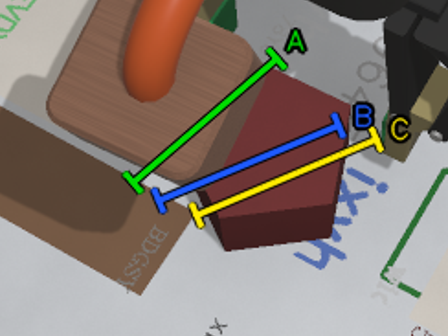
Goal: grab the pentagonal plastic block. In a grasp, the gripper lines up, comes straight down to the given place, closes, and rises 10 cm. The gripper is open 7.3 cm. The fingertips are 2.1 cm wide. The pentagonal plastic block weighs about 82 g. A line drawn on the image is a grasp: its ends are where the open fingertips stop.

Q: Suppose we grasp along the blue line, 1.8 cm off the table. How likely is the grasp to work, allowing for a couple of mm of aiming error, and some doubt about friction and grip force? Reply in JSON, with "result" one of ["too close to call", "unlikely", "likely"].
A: {"result": "unlikely"}
